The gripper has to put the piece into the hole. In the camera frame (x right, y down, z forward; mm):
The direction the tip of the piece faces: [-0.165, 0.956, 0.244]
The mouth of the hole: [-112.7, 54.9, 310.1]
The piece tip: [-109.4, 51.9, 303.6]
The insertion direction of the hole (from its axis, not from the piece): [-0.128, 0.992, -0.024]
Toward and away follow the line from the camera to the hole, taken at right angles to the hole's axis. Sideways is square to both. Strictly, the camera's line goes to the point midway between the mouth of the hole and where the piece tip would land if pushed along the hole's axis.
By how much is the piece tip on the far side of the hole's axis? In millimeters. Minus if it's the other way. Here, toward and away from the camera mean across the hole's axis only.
-7.1
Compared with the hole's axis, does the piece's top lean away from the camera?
no
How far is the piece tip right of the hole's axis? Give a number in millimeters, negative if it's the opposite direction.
0.6
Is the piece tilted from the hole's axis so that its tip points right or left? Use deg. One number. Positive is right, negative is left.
3
